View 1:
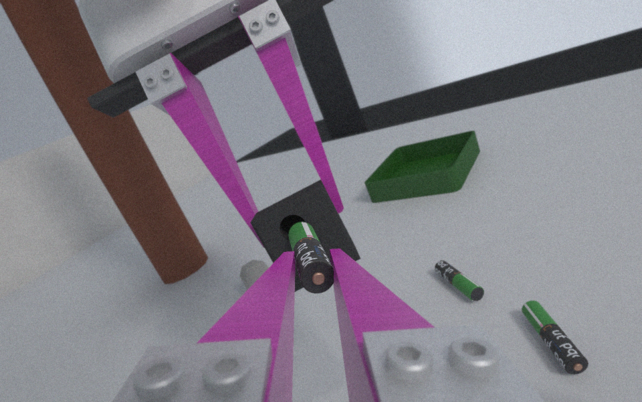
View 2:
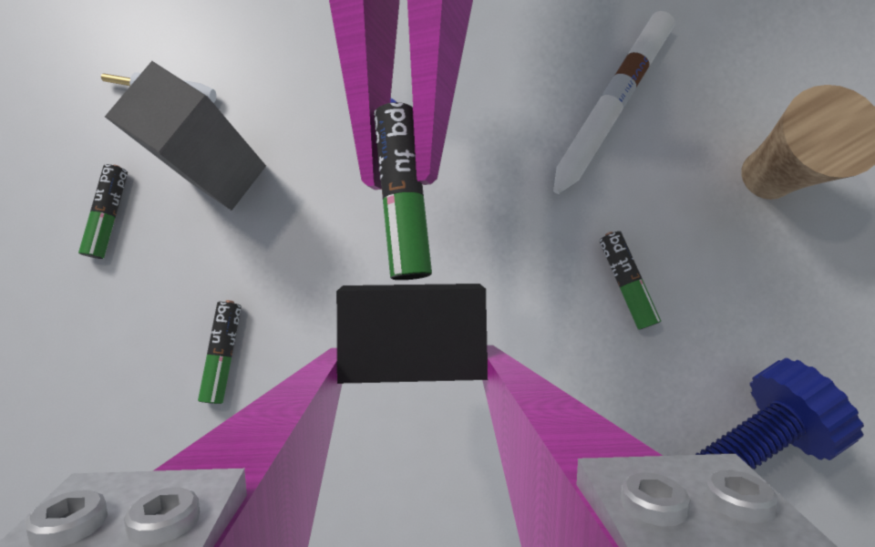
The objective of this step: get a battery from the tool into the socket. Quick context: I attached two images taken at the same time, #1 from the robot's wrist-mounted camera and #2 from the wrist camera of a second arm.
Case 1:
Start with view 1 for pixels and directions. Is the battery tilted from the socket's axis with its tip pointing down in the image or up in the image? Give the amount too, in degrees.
Up, 3°
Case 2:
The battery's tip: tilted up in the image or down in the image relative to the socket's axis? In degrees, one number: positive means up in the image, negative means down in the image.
+3
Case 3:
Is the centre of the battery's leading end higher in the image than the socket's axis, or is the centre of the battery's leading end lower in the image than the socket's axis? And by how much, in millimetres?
Lower, 2.1 mm
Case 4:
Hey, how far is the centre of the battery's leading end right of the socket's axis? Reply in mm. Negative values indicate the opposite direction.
+3.4
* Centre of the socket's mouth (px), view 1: x=293, y=228
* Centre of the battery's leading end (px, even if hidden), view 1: x=301, y=234
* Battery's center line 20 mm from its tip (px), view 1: x=307, y=250
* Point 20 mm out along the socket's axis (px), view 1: x=291, y=241
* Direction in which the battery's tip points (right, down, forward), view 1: [-0.16, -0.21, 0.96]
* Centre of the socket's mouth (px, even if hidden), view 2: x=419, y=285
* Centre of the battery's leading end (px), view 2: x=411, y=277
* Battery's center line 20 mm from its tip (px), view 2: x=403, y=199
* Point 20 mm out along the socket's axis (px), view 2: x=418, y=203
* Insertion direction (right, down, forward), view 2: [0.02, 1.00, -0.05]
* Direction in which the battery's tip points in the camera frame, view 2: [0.11, 0.98, -0.14]
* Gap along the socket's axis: 2.2 mm
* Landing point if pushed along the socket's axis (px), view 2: x=411, y=286
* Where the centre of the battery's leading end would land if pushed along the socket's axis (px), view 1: x=301, y=233
